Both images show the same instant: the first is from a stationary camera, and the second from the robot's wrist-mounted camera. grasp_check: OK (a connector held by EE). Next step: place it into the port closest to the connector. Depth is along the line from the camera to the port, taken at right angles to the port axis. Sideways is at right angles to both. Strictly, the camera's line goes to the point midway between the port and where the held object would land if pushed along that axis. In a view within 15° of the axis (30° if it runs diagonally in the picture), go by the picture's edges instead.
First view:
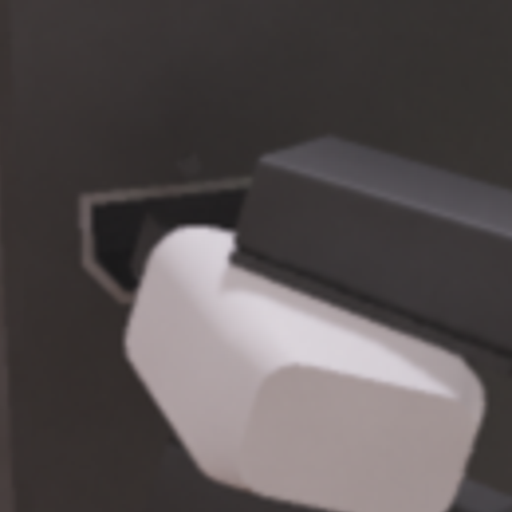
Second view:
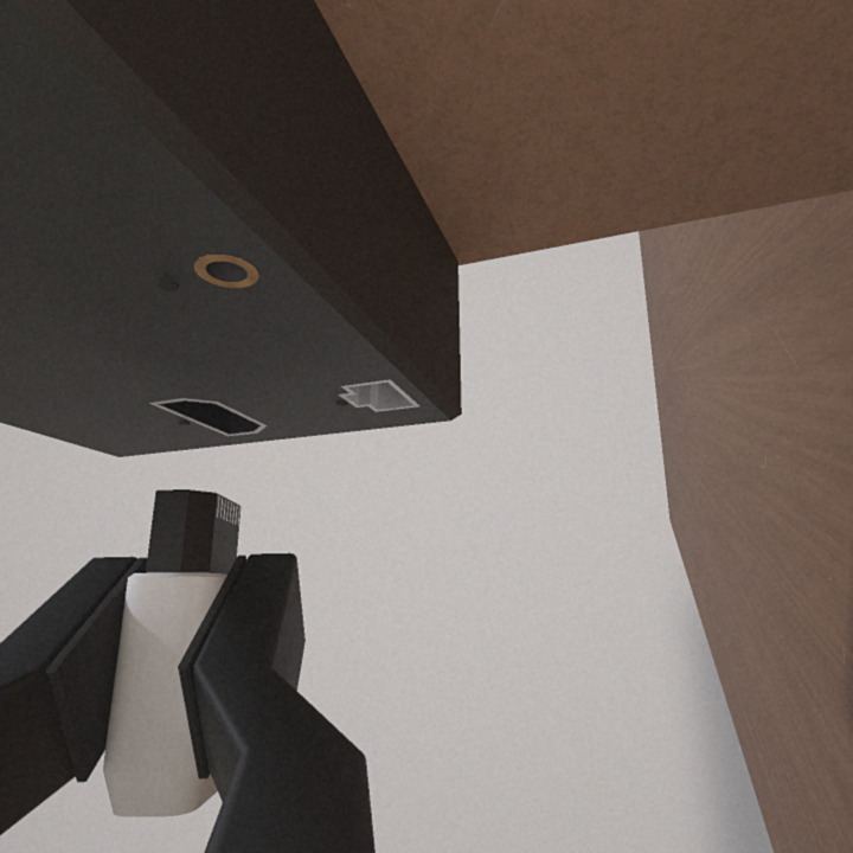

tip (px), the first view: (228, 277)
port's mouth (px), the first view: (191, 239)
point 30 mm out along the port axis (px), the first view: (269, 338)
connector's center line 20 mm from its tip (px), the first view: (280, 345)
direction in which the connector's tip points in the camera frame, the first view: [-0.11, -0.31, 0.94]
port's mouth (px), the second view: (217, 417)
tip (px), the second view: (204, 499)
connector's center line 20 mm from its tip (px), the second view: (192, 617)
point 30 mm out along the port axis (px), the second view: (200, 585)
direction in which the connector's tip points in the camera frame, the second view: [-0.01, -0.96, 0.29]
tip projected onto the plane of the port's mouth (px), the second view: (213, 418)
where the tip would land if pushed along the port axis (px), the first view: (191, 229)
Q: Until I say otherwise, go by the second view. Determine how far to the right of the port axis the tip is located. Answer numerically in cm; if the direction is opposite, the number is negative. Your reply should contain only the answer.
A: -0.1
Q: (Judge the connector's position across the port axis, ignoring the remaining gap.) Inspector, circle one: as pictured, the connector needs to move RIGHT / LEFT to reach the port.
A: Right
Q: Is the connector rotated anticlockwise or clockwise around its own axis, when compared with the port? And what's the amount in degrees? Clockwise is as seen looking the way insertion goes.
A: 19° clockwise
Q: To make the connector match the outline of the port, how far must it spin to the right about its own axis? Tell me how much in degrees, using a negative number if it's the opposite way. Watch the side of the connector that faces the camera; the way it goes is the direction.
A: -19
